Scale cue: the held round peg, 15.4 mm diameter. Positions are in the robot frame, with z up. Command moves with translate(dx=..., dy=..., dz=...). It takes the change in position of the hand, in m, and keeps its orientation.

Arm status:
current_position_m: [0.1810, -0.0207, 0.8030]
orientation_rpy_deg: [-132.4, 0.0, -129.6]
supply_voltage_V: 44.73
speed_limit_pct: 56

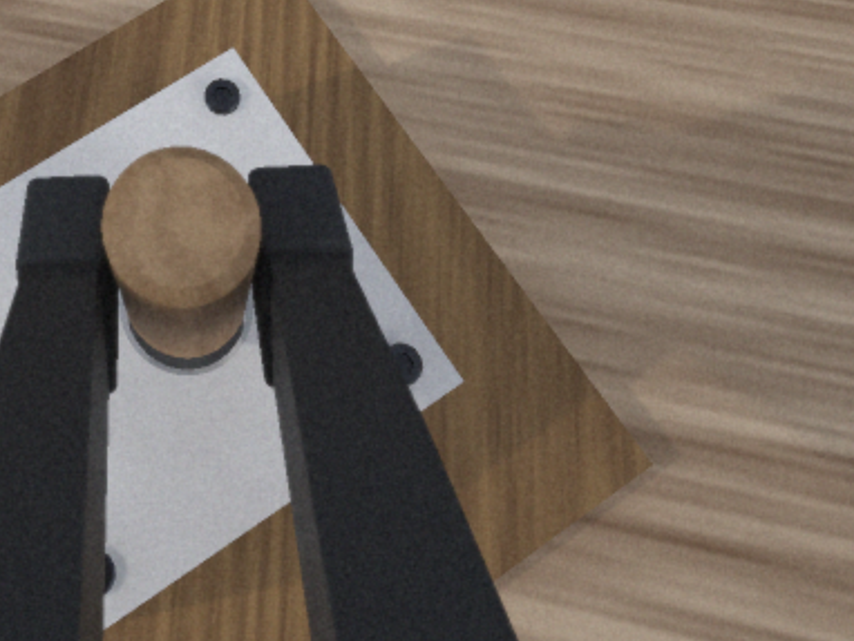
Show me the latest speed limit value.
56%
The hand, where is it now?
[0.1810, -0.0207, 0.8030]
